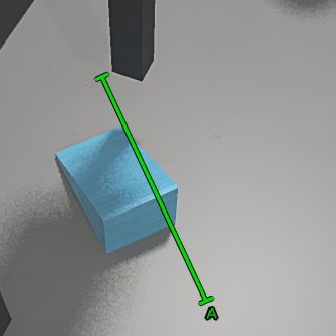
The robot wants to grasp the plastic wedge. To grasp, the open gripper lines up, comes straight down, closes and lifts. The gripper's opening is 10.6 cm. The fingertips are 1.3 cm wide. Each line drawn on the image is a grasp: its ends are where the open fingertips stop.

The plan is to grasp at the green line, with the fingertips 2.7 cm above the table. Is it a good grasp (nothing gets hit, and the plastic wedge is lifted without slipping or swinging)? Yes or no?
No
